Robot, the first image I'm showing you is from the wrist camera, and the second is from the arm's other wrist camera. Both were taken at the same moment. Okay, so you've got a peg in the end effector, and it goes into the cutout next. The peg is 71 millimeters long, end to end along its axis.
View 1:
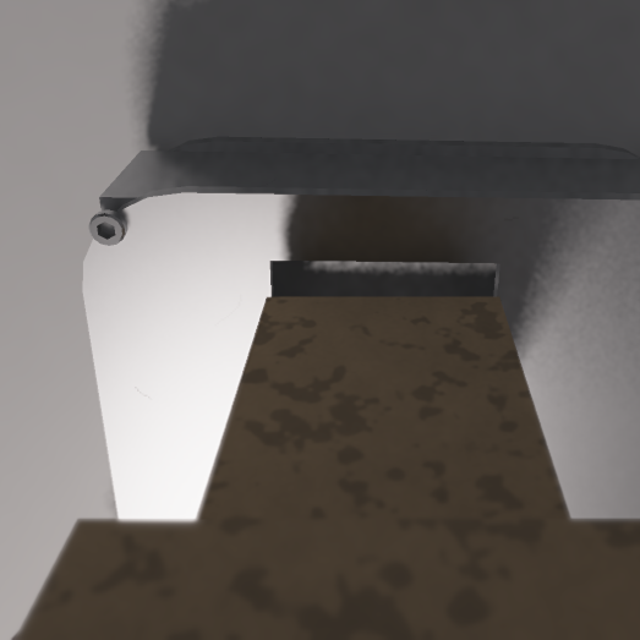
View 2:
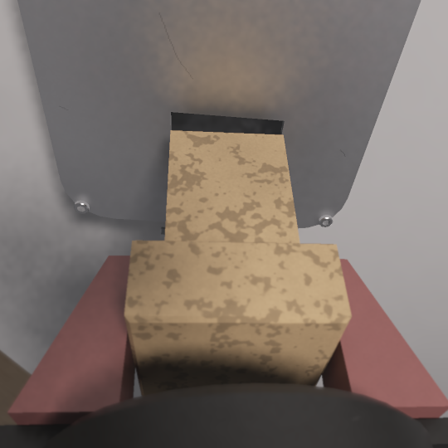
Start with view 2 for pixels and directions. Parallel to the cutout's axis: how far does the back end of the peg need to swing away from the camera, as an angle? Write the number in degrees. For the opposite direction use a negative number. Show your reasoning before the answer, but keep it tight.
If it were straight, the peg would be seen about 39° from end-on
It's seen about 41° from end-on
Its back end leans 41 - 39 = 2° away from the camera, so its tip points toward the camera
Answer: -2

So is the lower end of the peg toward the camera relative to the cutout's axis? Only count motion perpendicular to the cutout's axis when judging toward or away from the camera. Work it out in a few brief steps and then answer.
View 2: tip at x=224, y=173, cutout at x=223, y=163
View 1: tip at x=383, y=389, cutout at x=382, y=358
Let g be the gap along the axis, d the offset away from view 2's camera, and s the offset to the right in view 2
s ≈ 0.1 mm
In view 2 it looks 3.3 mm out along the axis: 0.61 g + 0.79 d = 3.3
In view 1 it looks 4.8 mm out along the axis: 0.58 g - 0.81 d + 0.03 s = 4.8
Solving: g = 6.8 mm, d = -1.1 mm
Answer: Yes

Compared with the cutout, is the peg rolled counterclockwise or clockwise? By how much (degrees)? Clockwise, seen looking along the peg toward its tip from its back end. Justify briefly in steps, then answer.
Across its tip, its midline runs from x=176, y=172 to x=271, y=175
Matched to the cutout, that would run from x=176, y=171 to x=271, y=176
So it's rolled about 1° counterclockwise
Answer: 1 degree counterclockwise

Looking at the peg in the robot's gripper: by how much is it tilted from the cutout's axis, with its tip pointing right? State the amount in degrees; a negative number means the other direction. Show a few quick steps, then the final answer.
Tip at x=224, y=173
50 mm back along its center line: x=229, y=300
If it were straight, that would be at x=226, y=295
The difference has a component of 3.2 px right
At about 3.75 px/mm, that's 3.2 / 3.75 = 0.9 mm
Its back end leans asin(0.9 / 50) = 1° that way, so its tip points left
Answer: -1
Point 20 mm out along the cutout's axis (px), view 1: x=385, y=445
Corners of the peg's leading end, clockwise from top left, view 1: x=276, y=299, x=489, y=299, x=479, y=471, x=286, y=471
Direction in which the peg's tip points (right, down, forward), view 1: [0.00, -0.35, 0.94]
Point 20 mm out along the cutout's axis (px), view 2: x=224, y=204
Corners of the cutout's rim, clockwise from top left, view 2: x=170, y=112, x=284, y=120, x=267, y=205, x=171, y=200
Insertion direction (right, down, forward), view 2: [-0.03, -0.80, 0.60]
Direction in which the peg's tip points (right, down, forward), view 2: [-0.05, -0.83, 0.56]
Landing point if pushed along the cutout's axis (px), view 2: x=224, y=160
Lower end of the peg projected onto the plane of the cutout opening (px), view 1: x=382, y=363
